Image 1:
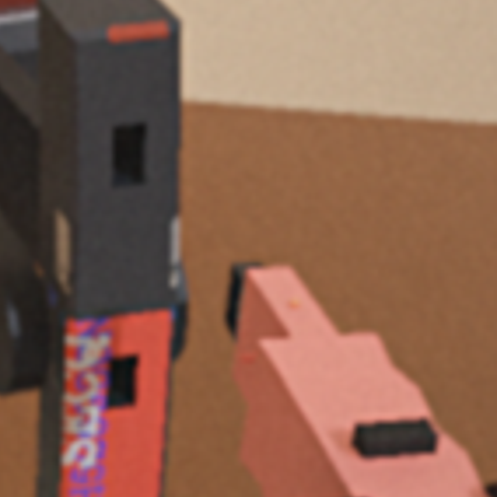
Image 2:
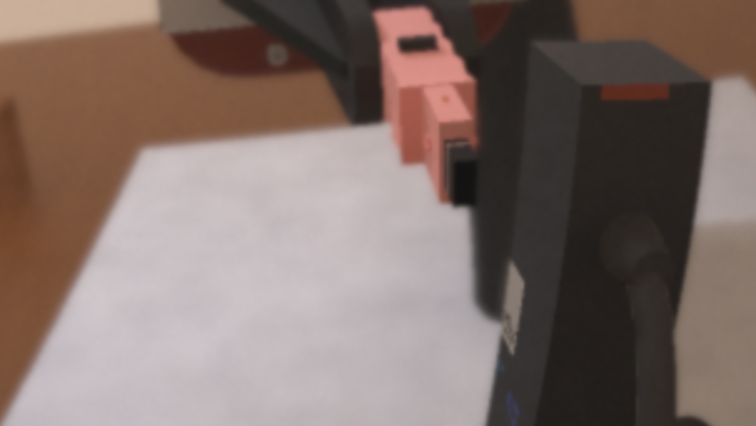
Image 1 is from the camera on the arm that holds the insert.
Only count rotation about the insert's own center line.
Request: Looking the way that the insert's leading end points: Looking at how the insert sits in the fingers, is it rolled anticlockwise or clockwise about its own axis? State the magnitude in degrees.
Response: 0°
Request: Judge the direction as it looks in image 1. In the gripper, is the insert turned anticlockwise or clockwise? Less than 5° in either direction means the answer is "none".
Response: none
